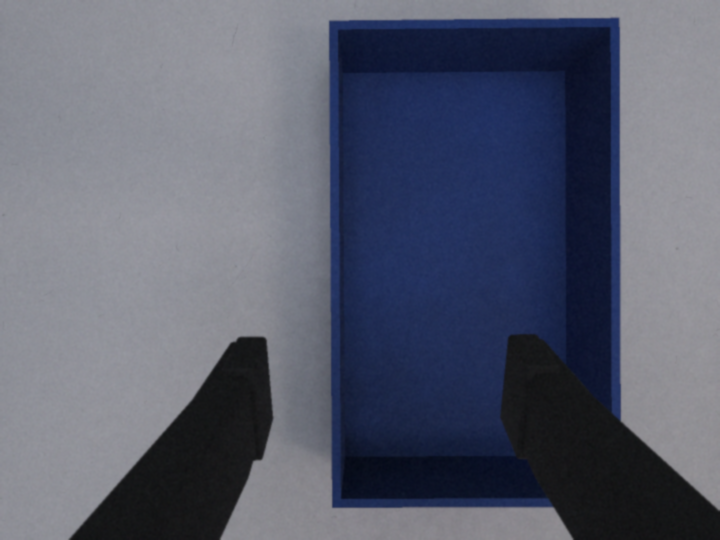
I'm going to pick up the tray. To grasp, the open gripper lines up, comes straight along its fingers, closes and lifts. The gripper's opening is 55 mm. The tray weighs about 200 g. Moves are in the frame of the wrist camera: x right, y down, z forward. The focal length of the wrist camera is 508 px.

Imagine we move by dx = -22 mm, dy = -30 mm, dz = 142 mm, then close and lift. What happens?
It's held firmly, and lifts cleanly.

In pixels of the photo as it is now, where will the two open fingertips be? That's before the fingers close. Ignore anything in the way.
(275, 262) and (381, 261)

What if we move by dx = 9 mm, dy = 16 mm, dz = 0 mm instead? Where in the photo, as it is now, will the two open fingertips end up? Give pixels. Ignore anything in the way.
(309, 448) and (542, 446)

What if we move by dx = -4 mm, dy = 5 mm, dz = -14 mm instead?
(237, 416) and (501, 414)

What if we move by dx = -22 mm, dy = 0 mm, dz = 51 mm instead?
(230, 346) and (394, 345)

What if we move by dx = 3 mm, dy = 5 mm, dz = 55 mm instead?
(307, 358) and (467, 357)

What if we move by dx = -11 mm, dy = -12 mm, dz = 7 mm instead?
(229, 325) and (450, 323)

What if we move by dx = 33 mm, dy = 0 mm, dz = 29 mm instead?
(400, 357) and (587, 356)

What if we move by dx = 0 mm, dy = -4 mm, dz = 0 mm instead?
(270, 362) and (503, 360)
